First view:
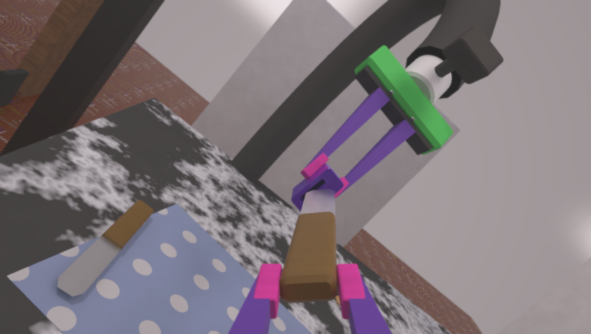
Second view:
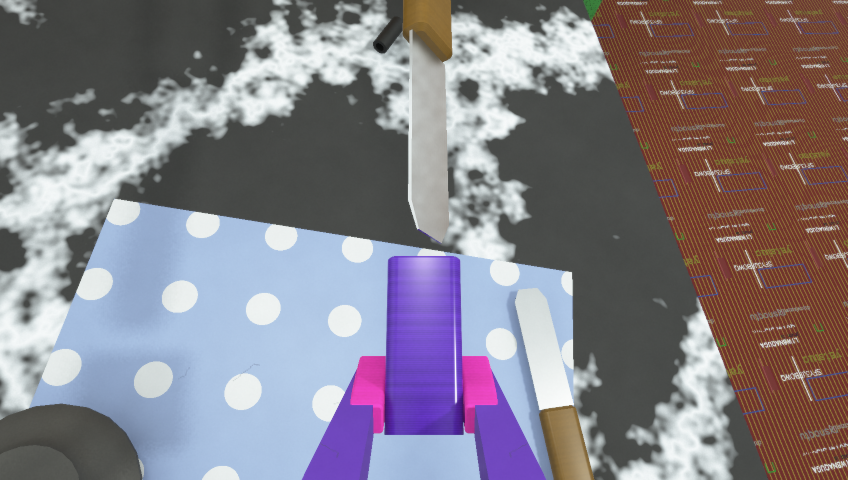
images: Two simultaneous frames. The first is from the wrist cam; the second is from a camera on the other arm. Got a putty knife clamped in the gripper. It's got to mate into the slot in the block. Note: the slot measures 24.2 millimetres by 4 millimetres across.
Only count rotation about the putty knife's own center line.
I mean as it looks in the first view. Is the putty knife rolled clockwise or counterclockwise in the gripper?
counterclockwise
